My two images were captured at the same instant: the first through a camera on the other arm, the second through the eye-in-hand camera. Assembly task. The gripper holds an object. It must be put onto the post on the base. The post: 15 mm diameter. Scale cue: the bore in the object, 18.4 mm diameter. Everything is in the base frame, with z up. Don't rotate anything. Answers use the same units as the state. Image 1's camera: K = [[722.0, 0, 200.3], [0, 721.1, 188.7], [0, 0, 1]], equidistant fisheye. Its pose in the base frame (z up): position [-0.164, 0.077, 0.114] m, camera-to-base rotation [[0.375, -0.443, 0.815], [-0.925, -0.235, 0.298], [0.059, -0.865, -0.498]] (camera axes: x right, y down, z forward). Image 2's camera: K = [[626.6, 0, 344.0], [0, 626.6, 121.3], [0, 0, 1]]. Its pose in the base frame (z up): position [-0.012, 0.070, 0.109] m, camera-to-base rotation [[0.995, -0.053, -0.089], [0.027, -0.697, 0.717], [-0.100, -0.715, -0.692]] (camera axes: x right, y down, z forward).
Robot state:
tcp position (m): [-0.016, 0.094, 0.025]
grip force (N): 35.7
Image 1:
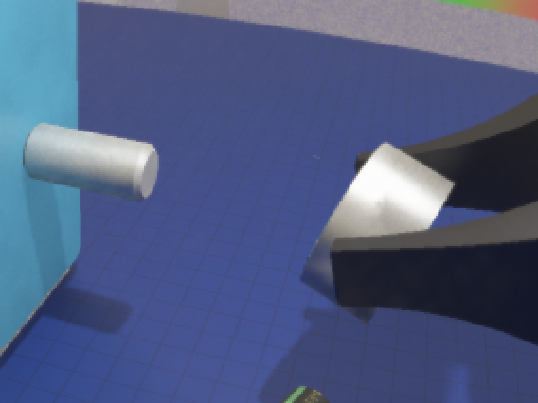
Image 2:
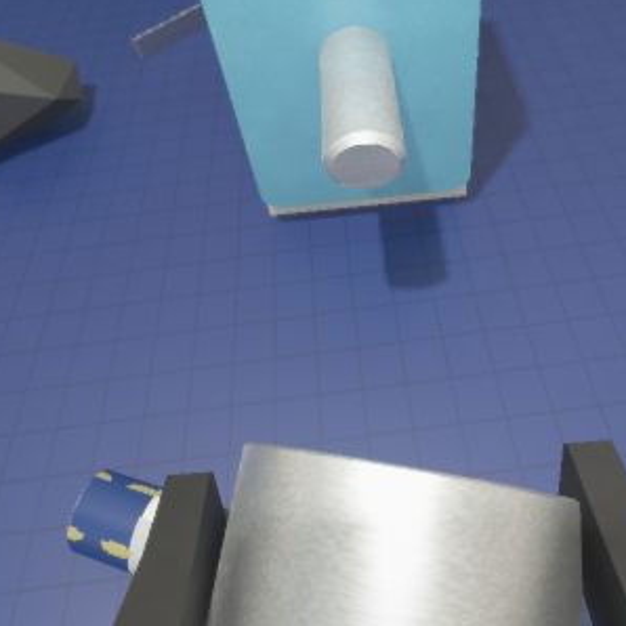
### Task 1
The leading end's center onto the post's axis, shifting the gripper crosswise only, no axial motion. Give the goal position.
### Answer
[-0.017, 0.094, 0.025]
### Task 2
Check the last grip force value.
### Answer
35.7 N
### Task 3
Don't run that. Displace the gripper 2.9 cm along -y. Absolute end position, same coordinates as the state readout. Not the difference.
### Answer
[-0.016, 0.065, 0.025]
